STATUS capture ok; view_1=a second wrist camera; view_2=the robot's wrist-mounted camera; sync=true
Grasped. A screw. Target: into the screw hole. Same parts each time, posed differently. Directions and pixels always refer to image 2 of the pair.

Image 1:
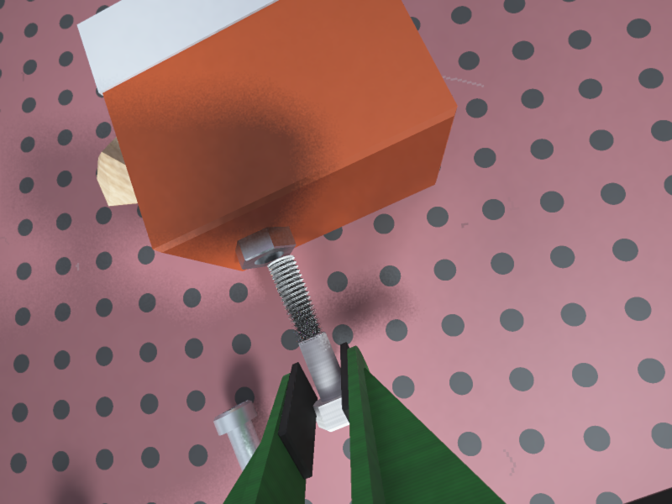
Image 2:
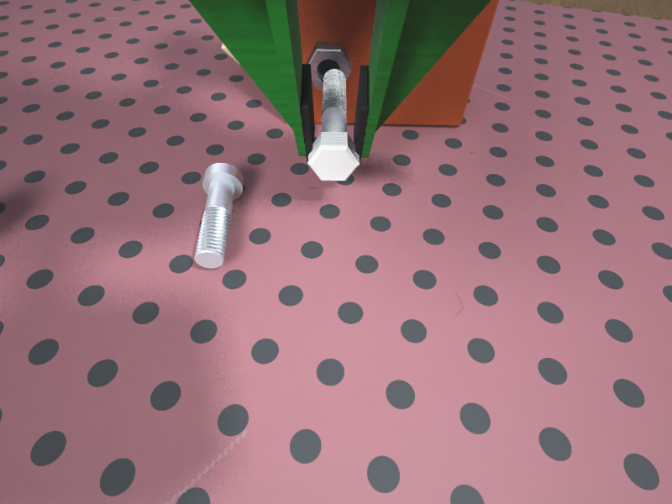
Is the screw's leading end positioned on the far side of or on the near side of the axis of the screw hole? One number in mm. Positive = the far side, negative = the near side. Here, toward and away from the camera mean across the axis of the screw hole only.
2.1

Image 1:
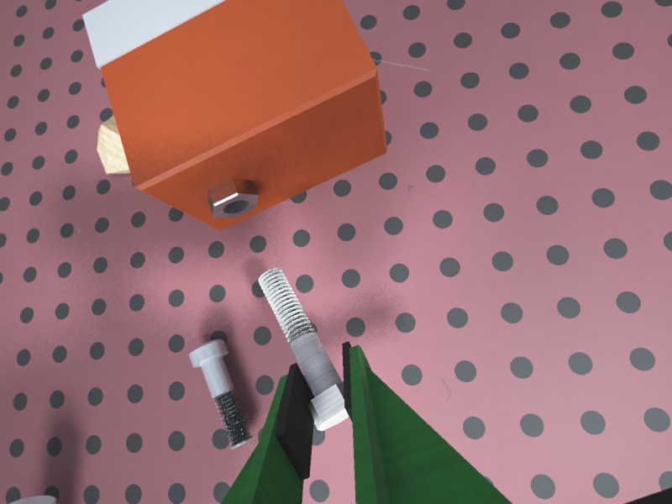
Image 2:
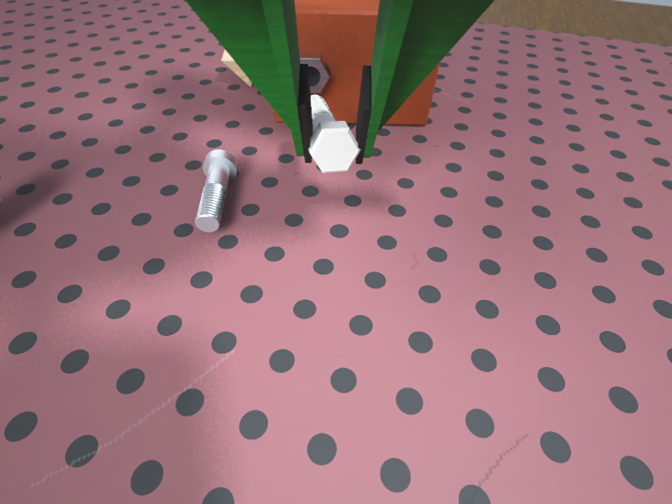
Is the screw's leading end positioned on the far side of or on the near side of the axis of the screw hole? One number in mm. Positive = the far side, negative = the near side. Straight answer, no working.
-1.1

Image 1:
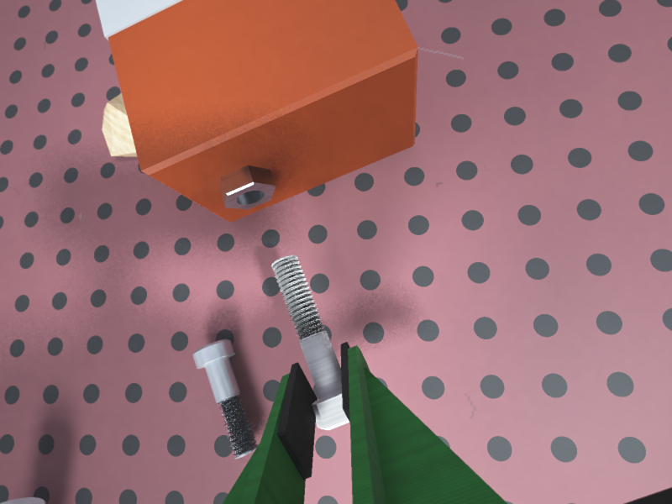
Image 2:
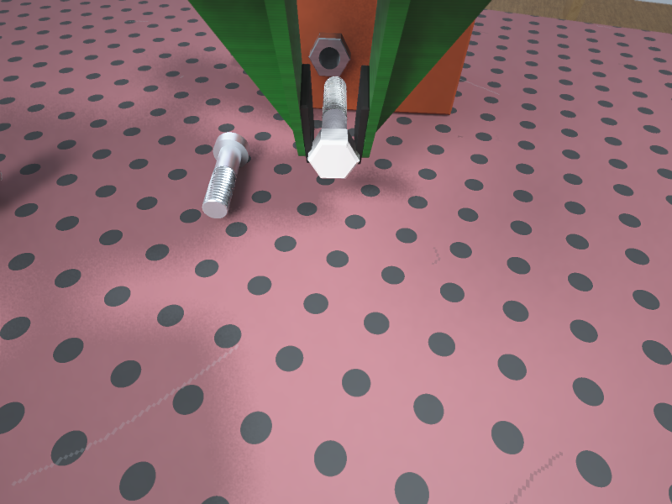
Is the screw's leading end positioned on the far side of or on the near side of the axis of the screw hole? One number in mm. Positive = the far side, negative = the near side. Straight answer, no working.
0.8
